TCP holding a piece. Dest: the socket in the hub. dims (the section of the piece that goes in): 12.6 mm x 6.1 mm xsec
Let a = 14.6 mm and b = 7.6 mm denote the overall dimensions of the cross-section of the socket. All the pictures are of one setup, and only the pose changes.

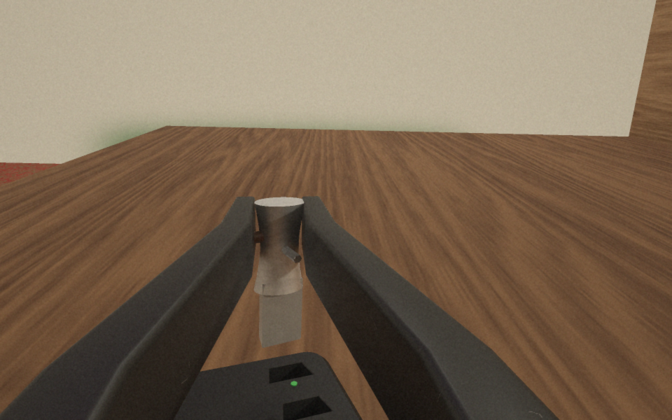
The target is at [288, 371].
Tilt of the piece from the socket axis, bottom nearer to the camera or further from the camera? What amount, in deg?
Nearer, 2.2 degrees

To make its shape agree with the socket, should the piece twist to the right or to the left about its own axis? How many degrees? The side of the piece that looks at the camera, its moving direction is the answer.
Left, 9.4 degrees
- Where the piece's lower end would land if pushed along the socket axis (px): [278, 384]

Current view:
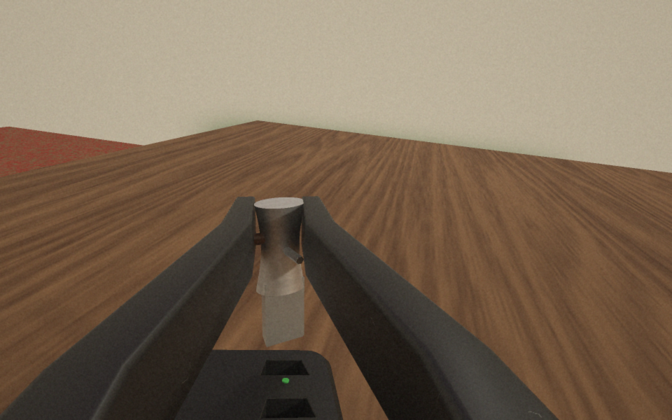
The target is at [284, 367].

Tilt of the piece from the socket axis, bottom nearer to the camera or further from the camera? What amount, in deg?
Further, 0.3 degrees

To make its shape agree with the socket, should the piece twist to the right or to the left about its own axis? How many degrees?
Left, 23.1 degrees
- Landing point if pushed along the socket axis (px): [279, 361]

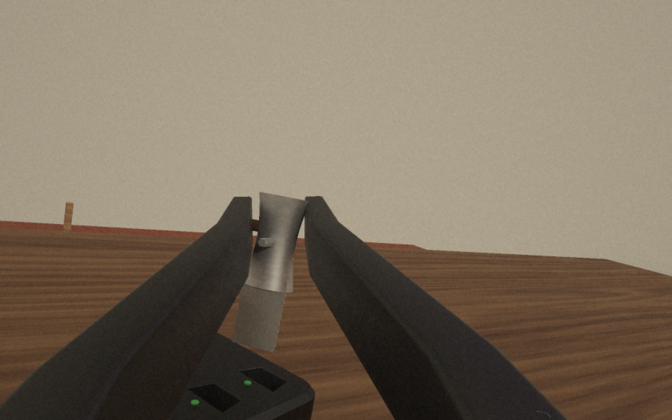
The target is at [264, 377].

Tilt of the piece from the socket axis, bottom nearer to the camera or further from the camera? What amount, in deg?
Nearer, 6.0 degrees

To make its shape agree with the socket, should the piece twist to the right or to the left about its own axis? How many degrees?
Left, 25.1 degrees
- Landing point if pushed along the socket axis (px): [250, 382]

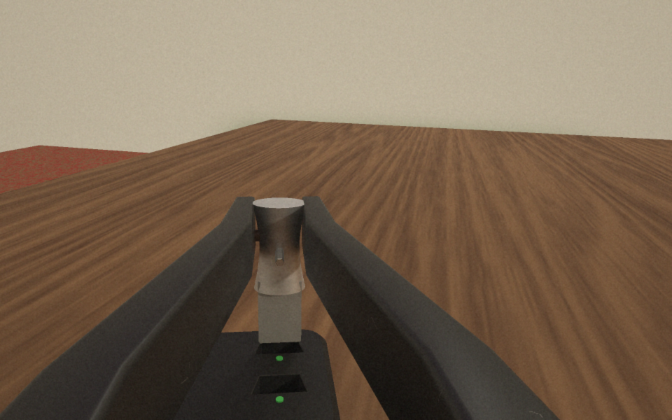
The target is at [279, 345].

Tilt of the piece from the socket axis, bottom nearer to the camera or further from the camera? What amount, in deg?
Nearer, 0.1 degrees

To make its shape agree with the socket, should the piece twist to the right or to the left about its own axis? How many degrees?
0.0 degrees
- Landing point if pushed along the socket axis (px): [280, 345]

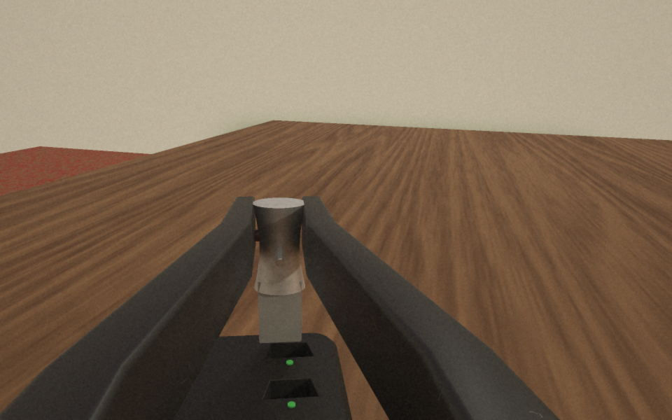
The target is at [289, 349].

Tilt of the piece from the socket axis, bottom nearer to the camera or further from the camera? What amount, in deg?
Further, 0.1 degrees

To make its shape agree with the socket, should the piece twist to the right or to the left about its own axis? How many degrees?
0.0 degrees
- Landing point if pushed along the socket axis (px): [280, 345]

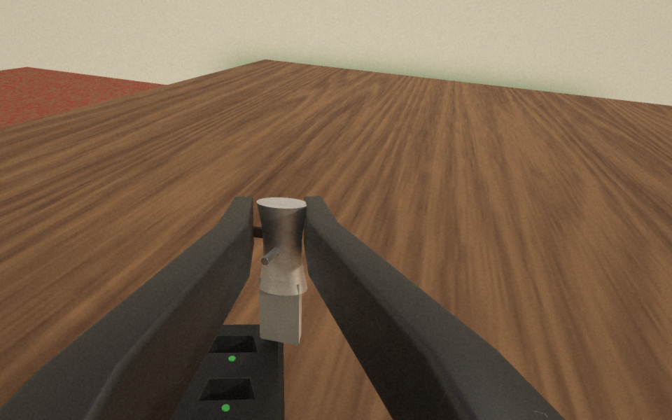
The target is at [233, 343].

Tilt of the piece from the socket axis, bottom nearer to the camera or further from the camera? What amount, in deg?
Nearer, 7.6 degrees

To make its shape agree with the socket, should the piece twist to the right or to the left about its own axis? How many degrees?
Right, 23.1 degrees
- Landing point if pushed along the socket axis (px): [282, 342]

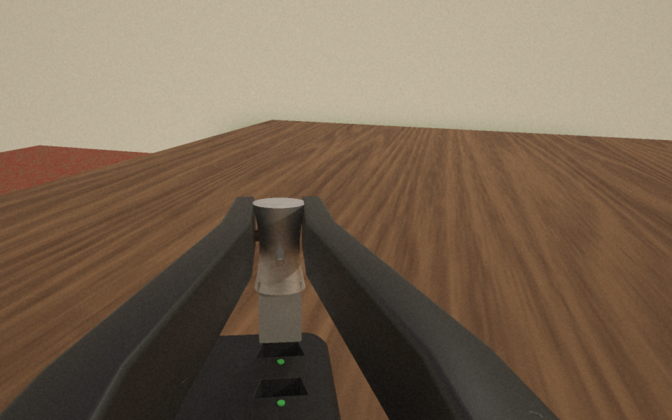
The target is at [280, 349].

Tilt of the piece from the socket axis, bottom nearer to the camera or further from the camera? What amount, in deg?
0.0 degrees

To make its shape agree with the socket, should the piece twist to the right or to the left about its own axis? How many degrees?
0.0 degrees
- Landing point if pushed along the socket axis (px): [280, 349]

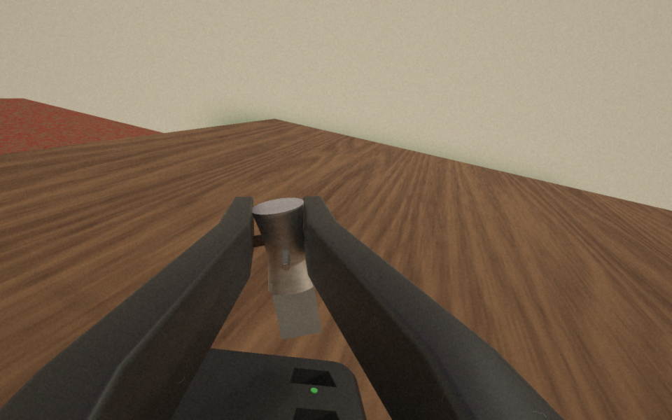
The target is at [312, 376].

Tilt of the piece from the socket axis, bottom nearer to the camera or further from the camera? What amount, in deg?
Further, 8.9 degrees

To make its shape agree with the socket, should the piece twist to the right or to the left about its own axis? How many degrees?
Left, 0.3 degrees
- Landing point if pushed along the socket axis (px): [295, 359]
